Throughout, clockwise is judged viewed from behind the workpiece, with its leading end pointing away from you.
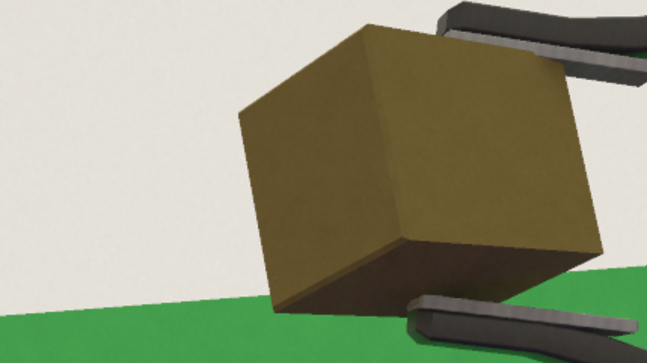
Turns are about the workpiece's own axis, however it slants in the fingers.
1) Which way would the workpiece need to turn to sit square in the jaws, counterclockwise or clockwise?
Counterclockwise
